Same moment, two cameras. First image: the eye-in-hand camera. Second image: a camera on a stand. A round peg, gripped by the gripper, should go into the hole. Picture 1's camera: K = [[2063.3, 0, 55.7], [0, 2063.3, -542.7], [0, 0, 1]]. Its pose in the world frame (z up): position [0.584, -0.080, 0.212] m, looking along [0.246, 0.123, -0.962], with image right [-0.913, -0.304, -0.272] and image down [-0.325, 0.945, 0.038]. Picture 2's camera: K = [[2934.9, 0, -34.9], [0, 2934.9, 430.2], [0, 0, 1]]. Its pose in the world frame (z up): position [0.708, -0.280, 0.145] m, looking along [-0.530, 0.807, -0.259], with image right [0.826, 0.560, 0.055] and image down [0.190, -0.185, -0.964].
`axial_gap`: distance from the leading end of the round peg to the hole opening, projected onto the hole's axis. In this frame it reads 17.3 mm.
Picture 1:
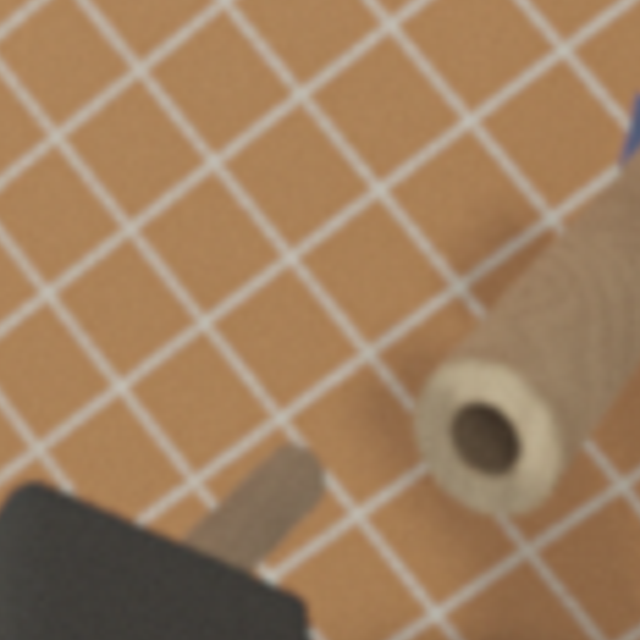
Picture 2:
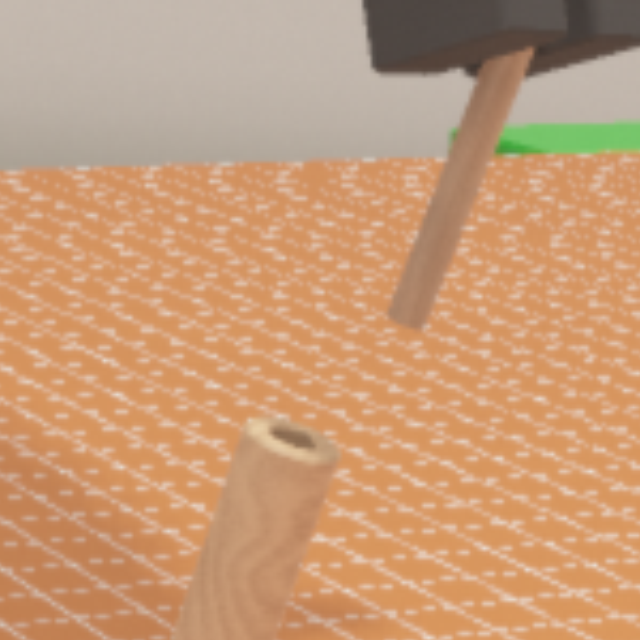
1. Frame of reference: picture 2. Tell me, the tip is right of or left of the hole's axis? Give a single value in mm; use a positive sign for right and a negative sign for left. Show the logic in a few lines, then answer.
Tip at [405, 321], hole at [293, 437]
Gap along the axis ≈ 17.3 mm
Pushed straight in, it lands at [353, 468]
Its miss has a component of 66.5 px right
Scale that way ≈ 9.38 px/mm
Offset = 66.5 / 9.38 = 7.1 mm
Answer: 7.1

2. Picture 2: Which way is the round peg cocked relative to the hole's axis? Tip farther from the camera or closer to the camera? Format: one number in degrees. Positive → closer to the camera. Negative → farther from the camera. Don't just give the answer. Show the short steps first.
Tip at [405, 321]
20 mm back along its center line: [474, 145]
If it were straight, that would be at [469, 143]
The difference has a component of 0.4 px farther from the camera
At about 2.19 px/mm, that's 0.4 / 2.19 = 0.2 mm
Its tail end leans asin(0.2 / 20) = 1° that way, so its tip points closer to the camera
Answer: 1

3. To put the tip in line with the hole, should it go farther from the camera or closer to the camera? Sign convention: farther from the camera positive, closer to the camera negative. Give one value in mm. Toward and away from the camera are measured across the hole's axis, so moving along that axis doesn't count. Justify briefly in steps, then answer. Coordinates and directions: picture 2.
Picture 2: tip at [405, 321], hole at [293, 437]
Picture 1: tip at [297, 475], hole at [484, 439]
Let g be the gap along the axis, d the offset away from picture 2's camera, and s the offset to the right in picture 2
s ≈ 7.1 mm
In picture 2 it looks 15.3 mm out along the axis: 0.94 g + 0.33 d = 15.3
In picture 1 it looks -7.5 mm across the axis (right is positive): 0.6 d - 0.8 s = -7.5
Solving: g = 17.3 mm, d = -3.0 mm
Answer: 3.0

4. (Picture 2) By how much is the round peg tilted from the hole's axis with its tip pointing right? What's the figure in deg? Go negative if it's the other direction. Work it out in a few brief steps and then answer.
Tip at [405, 321]
20 mm back along its center line: [474, 145]
If it were straight, that would be at [469, 143]
The difference has a component of 5.1 px right
At about 9.87 px/mm, that's 5.1 / 9.87 = 0.5 mm
Its tail end leans asin(0.5 / 20) = 1° that way, so its tip points left
Answer: -1
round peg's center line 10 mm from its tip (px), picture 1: [230, 542]
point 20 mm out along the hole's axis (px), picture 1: [385, 564]
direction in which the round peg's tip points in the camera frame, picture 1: [0.52, 0.01, 0.86]
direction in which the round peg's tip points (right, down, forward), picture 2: [-0.30, 0.89, 0.35]
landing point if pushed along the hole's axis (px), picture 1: [389, 379]

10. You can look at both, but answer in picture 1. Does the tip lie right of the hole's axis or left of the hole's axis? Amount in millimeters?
left, 7.2 mm

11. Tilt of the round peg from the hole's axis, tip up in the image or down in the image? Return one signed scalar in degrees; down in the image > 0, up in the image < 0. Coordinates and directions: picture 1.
-1
